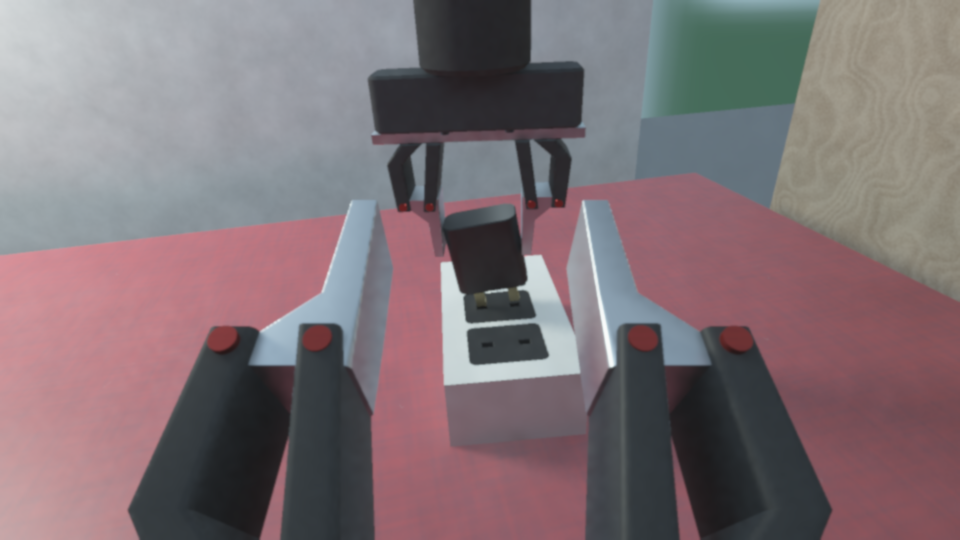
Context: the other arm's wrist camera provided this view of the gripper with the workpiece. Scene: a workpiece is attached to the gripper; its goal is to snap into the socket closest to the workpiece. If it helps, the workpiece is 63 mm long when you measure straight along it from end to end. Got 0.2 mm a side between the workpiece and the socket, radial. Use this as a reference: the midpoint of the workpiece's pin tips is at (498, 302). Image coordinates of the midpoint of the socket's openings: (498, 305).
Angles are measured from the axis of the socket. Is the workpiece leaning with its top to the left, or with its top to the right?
Top to the left
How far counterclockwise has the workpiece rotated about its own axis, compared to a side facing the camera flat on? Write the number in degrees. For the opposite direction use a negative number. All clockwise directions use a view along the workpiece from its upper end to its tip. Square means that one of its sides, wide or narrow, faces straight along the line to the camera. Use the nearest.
-7
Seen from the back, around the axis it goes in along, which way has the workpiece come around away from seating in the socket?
Clockwise
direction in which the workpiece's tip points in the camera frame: [0.20, 0.85, 0.48]
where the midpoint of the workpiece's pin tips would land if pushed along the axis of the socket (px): (498, 306)
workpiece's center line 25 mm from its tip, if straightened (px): (497, 268)
